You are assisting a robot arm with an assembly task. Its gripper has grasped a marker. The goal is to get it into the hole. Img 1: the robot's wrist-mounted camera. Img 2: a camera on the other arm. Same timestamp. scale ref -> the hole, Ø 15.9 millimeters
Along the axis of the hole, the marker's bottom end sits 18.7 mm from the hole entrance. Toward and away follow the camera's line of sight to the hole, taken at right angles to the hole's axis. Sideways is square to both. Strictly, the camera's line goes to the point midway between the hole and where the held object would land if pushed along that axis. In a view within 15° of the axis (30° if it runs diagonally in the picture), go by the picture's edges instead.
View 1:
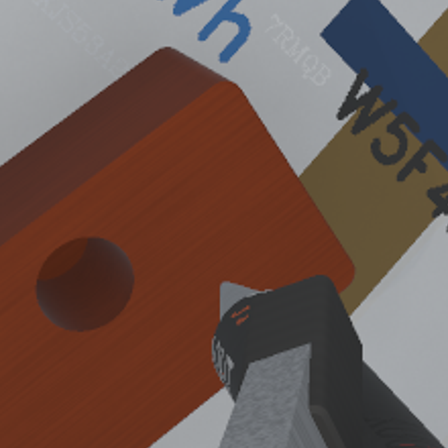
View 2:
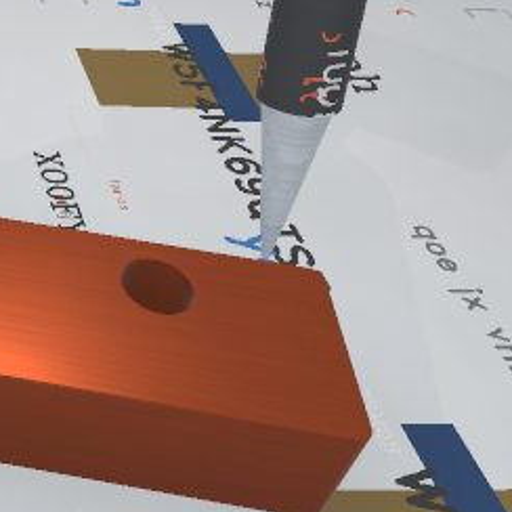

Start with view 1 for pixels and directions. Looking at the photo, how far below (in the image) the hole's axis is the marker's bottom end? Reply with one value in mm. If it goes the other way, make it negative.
-3.3
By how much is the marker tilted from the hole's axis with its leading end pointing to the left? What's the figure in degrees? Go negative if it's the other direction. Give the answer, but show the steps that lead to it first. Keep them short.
Leading end at (225, 286)
10 mm back along its center line: (236, 301)
If it were straight, that would be at (250, 309)
The difference has a component of 13.0 px to the left
At about 6.5 px/mm, that's 13.0 / 6.5 = 2.0 mm
Its rear end leans asin(2.0 / 10) = 12° that way, so its leading end points to the right
=> -12
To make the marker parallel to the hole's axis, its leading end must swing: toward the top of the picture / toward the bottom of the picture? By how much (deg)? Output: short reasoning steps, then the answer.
Leading end at (225, 286)
10 mm back along its center line: (236, 301)
If it were straight, that would be at (250, 309)
The difference has a component of 9.0 px toward the top of the picture
At about 6.34 px/mm, that's 9.0 / 6.34 = 1.4 mm
Its rear end leans asin(1.4 / 10) = 8° that way, so its leading end points toward the bottom of the picture
=> 8° up
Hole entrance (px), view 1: (85, 284)
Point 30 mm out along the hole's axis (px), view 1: (147, 354)
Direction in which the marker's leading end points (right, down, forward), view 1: [-0.27, -0.21, 0.94]
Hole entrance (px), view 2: (157, 285)
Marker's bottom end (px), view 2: (264, 257)
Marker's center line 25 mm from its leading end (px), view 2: (288, 147)
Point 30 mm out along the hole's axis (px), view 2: (198, 185)
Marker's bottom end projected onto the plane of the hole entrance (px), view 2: (235, 317)
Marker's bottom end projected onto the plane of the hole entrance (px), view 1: (182, 248)
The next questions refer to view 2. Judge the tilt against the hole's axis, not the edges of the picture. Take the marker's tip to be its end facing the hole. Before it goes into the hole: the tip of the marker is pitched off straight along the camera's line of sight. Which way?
Toward the lens
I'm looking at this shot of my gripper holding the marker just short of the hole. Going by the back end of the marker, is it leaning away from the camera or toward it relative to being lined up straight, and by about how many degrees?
Away from the camera, 10°
